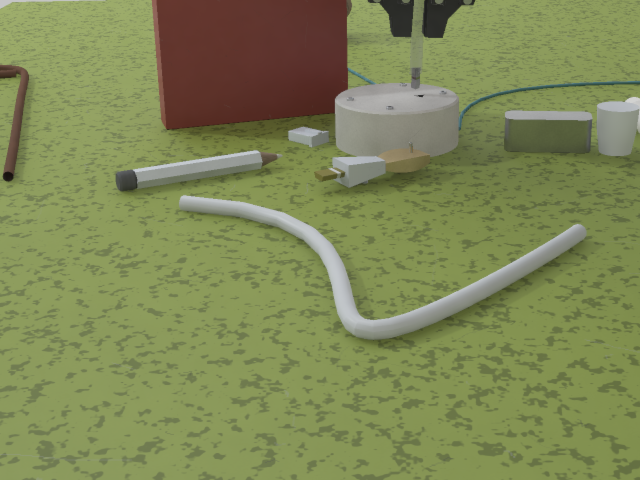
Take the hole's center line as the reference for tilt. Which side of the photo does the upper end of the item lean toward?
The right.
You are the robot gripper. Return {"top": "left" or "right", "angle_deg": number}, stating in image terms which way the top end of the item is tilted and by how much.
{"top": "right", "angle_deg": 2}
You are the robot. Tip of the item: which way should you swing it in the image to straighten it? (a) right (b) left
a
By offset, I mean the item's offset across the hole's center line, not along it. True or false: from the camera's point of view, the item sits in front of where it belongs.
False
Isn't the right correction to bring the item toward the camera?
Yes
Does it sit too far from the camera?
Yes.
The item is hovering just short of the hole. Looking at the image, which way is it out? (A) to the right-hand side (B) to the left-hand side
B
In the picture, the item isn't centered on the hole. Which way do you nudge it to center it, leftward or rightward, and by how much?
Rightward, 2.5 mm
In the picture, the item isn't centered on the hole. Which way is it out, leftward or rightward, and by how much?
Leftward, 2.5 mm
